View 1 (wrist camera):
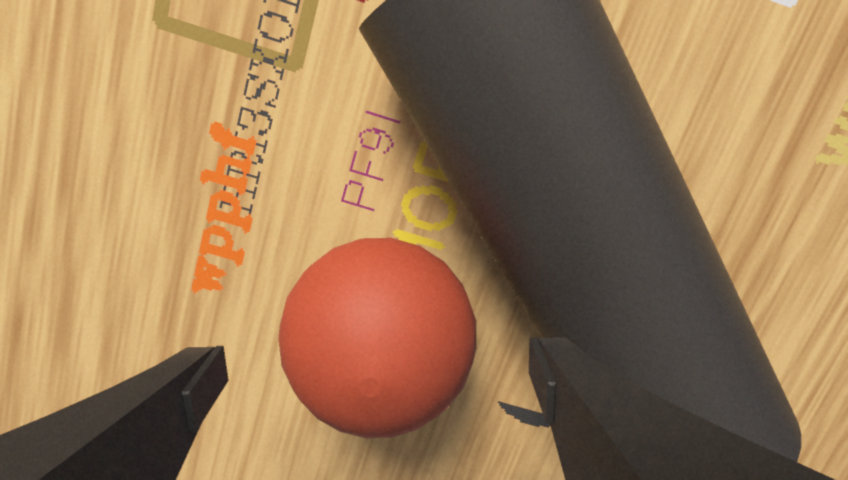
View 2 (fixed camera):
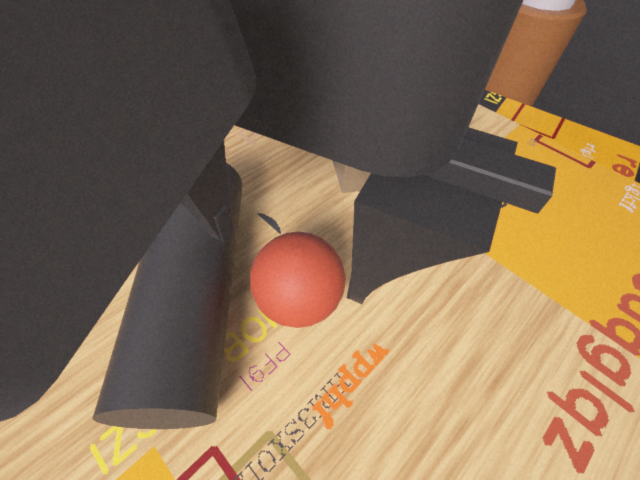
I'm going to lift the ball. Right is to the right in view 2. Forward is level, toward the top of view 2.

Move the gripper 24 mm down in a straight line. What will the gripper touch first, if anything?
The rod
